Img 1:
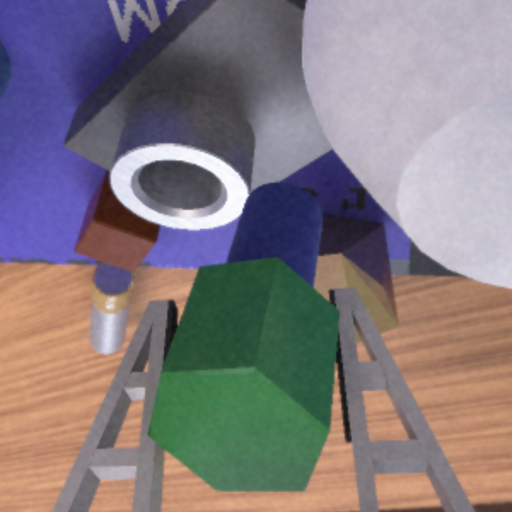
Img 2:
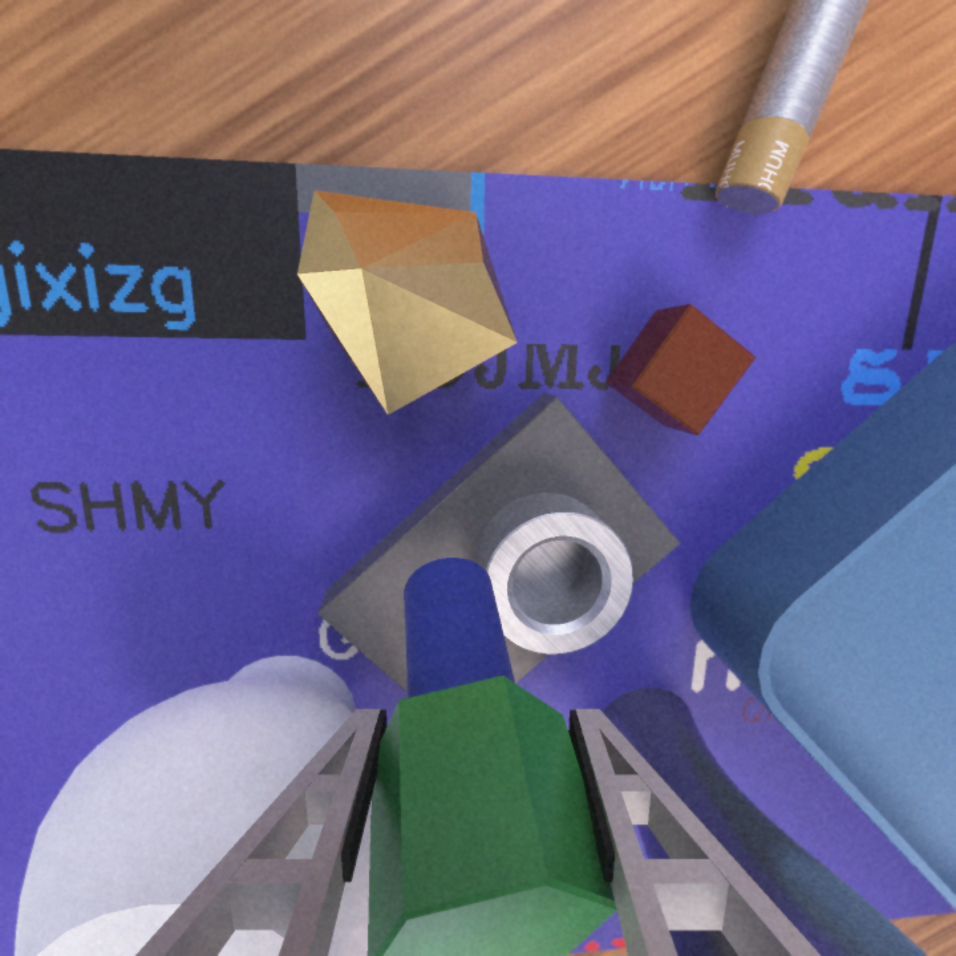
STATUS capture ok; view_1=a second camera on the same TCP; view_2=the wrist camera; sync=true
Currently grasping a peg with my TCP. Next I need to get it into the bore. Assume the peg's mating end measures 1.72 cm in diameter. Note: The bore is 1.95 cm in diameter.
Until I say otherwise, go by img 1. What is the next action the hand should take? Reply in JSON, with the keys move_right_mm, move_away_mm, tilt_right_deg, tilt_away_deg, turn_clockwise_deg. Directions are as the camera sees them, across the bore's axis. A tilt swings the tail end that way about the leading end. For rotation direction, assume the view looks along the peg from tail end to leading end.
{"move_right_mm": -23.5, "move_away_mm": 3.2, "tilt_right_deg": 7, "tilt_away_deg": 18, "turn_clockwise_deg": 0}
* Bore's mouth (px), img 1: [178, 190]
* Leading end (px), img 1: [282, 215]
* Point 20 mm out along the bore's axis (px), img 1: [163, 270]
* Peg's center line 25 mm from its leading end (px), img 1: [264, 298]
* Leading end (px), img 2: [448, 591]
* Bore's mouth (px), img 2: [559, 586]
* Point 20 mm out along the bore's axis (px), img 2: [589, 636]
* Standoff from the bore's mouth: 4.9 mm
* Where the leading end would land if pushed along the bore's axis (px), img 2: [447, 580]
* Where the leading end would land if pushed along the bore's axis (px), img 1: [283, 196]
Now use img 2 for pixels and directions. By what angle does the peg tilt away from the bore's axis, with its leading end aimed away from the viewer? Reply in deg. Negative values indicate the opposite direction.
-19.5
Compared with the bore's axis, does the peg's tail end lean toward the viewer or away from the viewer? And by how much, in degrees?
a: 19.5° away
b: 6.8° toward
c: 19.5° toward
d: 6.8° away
a
